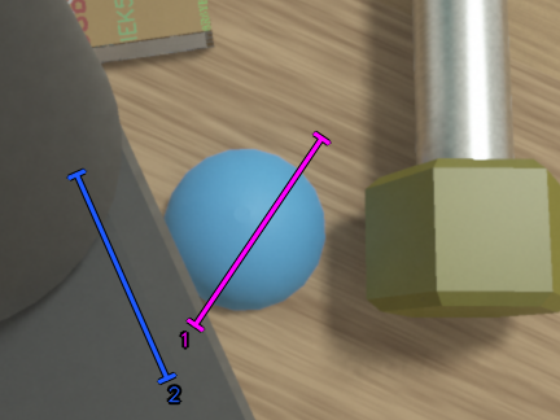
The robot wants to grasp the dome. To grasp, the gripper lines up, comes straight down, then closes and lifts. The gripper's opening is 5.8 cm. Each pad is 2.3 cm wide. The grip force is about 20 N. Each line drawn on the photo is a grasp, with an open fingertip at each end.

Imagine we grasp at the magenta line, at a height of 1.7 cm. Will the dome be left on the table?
Yes.
